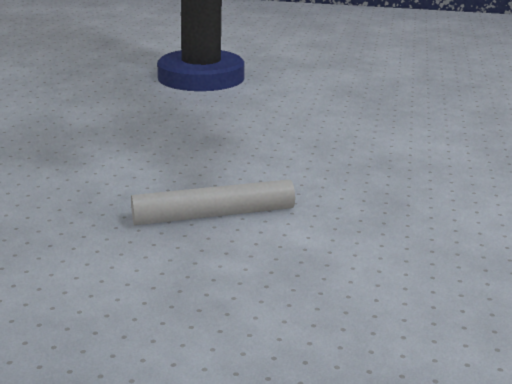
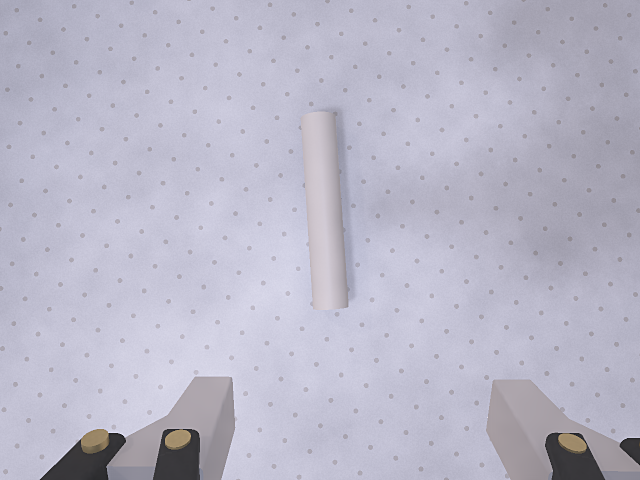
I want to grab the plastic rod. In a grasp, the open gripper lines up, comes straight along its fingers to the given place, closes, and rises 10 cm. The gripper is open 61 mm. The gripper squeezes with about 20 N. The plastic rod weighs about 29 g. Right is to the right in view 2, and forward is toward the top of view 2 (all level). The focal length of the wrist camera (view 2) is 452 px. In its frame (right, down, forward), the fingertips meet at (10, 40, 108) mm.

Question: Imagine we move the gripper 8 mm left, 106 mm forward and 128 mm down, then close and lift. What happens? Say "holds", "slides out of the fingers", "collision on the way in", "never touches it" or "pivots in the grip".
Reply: slides out of the fingers

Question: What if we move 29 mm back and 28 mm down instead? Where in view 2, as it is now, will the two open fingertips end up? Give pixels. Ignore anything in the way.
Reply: (250, 476) and (456, 478)

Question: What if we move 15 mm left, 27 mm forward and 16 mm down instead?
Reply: (190, 288) and (411, 290)

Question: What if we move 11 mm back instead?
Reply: (233, 449) and (490, 452)

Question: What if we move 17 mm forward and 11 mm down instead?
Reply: (242, 324) and (472, 326)

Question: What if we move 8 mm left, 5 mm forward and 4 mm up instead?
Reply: (194, 385) and (458, 388)

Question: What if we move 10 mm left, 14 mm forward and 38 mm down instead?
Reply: (227, 323) and (415, 325)

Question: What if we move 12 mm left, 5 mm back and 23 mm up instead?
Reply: (148, 466) and (472, 469)

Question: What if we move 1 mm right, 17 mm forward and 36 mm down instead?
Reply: (258, 317) and (448, 318)
